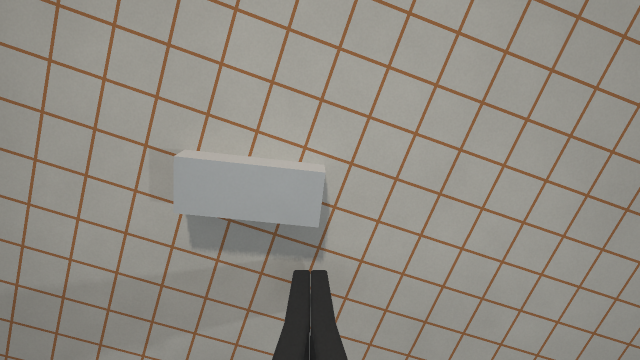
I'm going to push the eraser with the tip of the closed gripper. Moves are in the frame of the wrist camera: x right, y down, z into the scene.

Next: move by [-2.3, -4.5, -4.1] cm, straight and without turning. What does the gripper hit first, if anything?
Nothing

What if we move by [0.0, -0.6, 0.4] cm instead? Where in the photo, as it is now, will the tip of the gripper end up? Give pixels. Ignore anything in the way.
[310, 275]

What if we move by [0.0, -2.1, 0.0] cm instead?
[310, 239]

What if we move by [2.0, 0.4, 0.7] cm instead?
[358, 297]
